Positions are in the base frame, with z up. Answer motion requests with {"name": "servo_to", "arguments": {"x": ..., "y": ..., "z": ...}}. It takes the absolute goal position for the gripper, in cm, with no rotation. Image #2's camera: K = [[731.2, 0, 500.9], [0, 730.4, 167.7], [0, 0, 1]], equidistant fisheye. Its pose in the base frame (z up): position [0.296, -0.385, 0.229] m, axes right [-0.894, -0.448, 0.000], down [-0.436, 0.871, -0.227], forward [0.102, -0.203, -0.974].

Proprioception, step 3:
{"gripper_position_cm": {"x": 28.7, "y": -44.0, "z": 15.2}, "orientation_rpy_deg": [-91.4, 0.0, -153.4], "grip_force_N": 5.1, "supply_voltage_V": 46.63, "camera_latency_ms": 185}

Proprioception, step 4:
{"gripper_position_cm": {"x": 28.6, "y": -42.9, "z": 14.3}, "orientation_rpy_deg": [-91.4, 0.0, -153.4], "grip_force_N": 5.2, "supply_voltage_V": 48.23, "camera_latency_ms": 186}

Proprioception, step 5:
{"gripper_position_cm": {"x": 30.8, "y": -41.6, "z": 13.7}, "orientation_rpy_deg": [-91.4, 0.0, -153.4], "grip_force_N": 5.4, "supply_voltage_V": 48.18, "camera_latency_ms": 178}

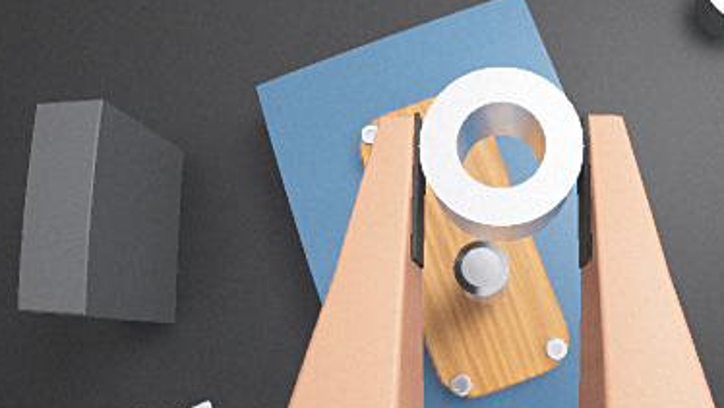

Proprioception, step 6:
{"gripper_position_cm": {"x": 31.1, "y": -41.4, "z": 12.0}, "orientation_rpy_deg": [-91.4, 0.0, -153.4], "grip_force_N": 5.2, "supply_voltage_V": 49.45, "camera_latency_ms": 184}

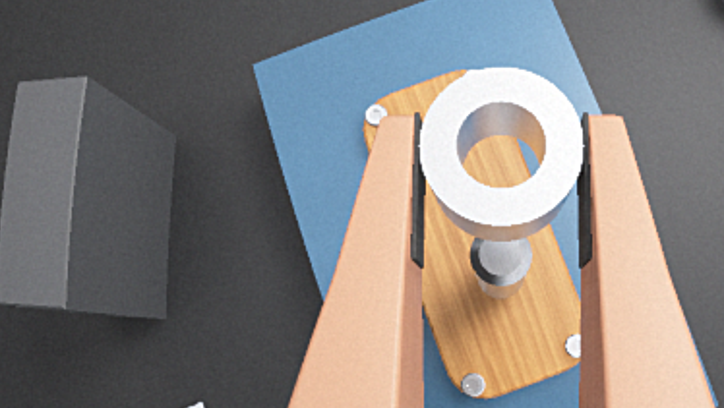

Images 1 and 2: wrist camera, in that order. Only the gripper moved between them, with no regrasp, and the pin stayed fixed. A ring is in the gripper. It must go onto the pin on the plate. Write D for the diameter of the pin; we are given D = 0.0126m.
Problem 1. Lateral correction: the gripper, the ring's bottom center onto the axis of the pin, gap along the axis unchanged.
{"name": "servo_to", "arguments": {"x": 30.6, "y": -40.4, "z": 12.0}}
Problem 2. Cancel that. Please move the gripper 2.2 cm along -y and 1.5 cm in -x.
{"name": "servo_to", "arguments": {"x": 29.6, "y": -43.6, "z": 12.0}}
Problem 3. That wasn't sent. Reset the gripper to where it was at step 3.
{"name": "servo_to", "arguments": {"x": 28.7, "y": -44.0, "z": 15.2}}
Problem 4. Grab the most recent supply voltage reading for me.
49.45 V
